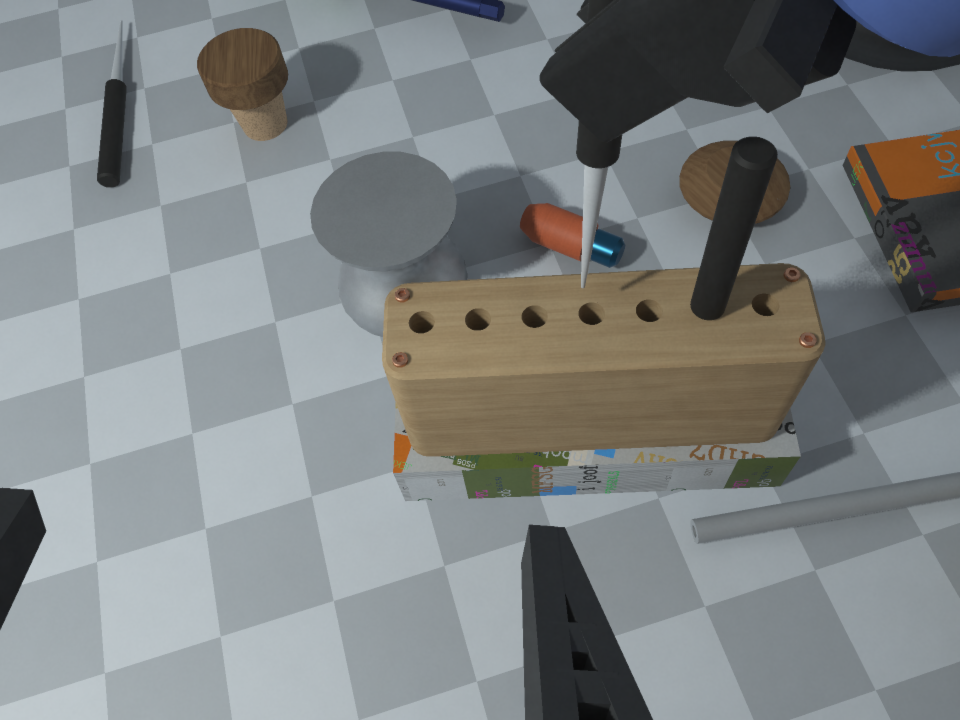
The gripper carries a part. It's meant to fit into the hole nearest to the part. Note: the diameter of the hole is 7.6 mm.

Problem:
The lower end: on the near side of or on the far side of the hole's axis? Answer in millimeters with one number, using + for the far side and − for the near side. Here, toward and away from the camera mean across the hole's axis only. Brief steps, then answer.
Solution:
Lower end at (582, 286), hole at (591, 313)
Gap along the axis ≈ 11.7 mm
Pushed straight in, it lands at (581, 309)
Its miss has a component of 3.3 px to the far side
Scale that way ≈ 2.98 px/mm
Offset = 3.3 / 2.98 = 1.1 mm
=> 1.1

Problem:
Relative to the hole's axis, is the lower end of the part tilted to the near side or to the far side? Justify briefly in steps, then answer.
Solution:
Lower end at (582, 286)
50 mm back along its center line: (598, 148)
If it were straight, that would be at (591, 159)
The difference has a component of 11.3 px to the far side
At about 3.42 px/mm, that's 11.3 / 3.42 = 3.3 mm
Its rear end leans asin(3.3 / 50) = 4° that way, so its lower end points to the near side
=> near side

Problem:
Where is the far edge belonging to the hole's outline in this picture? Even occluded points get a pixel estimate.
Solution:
(592, 302)

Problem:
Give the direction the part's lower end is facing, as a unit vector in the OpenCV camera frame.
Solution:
[0.03, 0.54, 0.84]
